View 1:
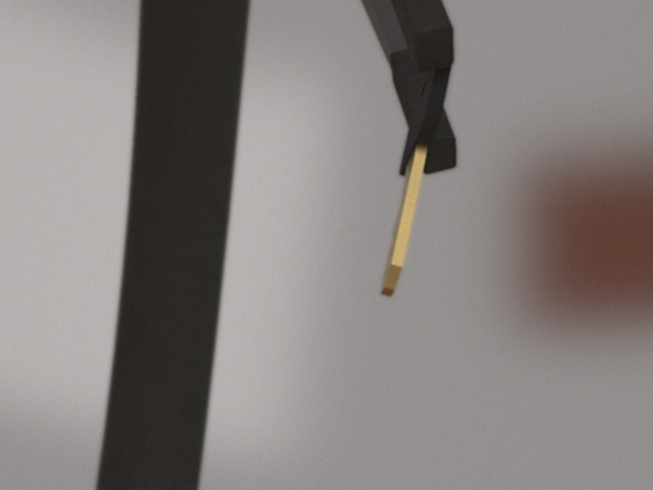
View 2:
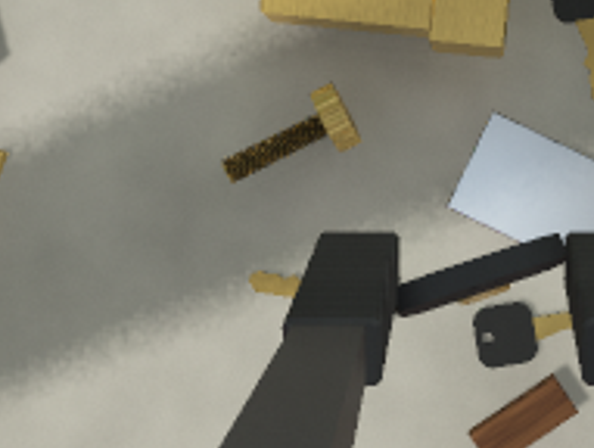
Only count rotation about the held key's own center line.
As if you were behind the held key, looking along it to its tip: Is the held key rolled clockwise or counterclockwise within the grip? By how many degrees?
Counterclockwise, 18°
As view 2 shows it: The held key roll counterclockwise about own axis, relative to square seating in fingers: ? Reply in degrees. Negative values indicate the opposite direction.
18
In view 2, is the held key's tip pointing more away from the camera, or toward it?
Away
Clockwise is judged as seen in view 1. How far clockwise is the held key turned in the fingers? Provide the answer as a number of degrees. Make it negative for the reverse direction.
18
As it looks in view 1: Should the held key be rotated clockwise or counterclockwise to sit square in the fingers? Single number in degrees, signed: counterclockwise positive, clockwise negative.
18
